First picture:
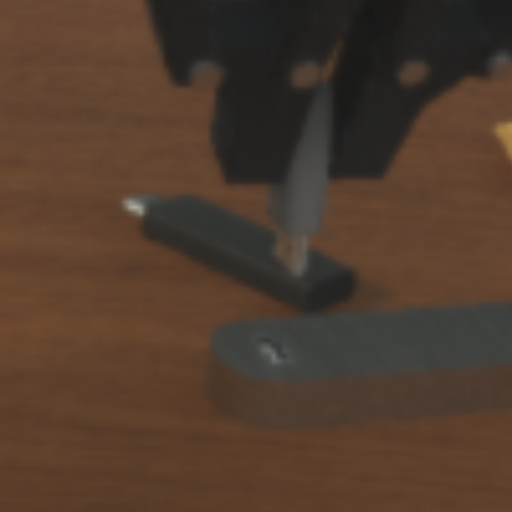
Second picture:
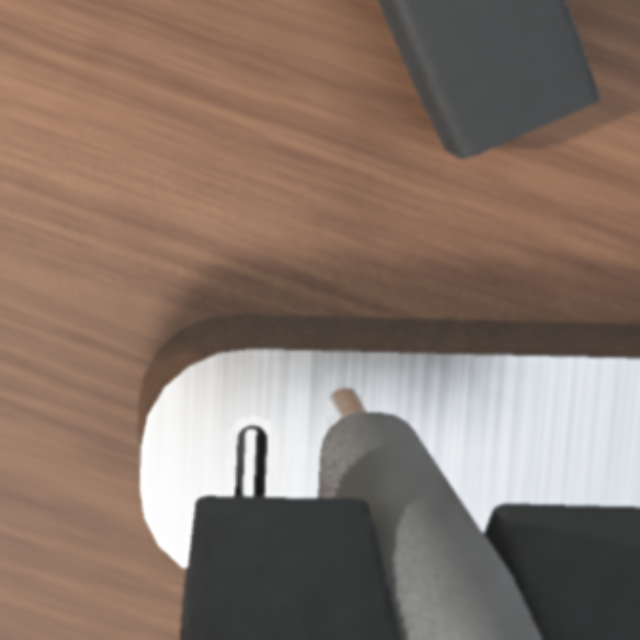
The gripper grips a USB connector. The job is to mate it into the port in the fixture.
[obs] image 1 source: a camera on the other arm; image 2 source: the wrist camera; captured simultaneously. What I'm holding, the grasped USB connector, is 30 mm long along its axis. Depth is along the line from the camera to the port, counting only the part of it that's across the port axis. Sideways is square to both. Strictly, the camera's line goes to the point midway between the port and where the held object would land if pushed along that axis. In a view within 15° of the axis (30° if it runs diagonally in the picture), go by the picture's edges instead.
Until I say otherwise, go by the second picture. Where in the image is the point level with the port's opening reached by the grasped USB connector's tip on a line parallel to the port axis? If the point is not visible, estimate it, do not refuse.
(311, 379)
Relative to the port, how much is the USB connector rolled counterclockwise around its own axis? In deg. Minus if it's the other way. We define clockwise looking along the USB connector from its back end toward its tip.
0
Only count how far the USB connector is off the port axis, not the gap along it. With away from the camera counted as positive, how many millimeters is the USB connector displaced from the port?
-6 mm
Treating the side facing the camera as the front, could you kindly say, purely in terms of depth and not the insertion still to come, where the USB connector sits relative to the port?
In front of it
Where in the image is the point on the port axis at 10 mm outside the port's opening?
(270, 534)
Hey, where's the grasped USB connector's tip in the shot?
(341, 438)
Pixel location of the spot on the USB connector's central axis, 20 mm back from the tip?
(425, 602)
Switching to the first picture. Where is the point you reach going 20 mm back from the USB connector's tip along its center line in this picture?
(301, 145)
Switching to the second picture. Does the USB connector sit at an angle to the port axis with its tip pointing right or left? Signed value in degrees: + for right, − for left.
0
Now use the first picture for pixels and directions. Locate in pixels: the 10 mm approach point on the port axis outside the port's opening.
(279, 292)
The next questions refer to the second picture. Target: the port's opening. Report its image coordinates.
(250, 470)
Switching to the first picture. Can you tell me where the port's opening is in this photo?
(272, 349)
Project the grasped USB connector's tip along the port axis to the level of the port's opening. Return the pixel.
(282, 324)
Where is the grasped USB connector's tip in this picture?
(288, 263)
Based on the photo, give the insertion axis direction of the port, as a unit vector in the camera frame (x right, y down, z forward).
[-0.08, 0.86, 0.50]
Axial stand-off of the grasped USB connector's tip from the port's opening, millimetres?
11 mm
